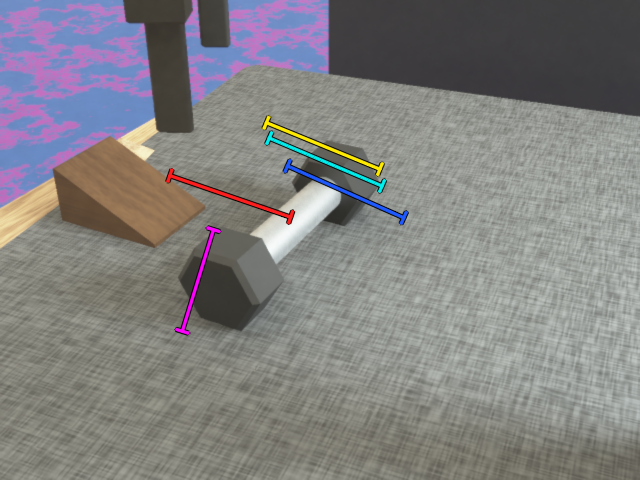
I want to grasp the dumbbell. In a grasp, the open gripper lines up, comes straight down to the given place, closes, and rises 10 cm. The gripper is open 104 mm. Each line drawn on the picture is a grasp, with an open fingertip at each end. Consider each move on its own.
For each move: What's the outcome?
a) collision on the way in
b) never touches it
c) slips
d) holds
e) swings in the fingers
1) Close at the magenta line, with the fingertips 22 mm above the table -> c
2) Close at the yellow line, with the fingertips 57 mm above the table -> b
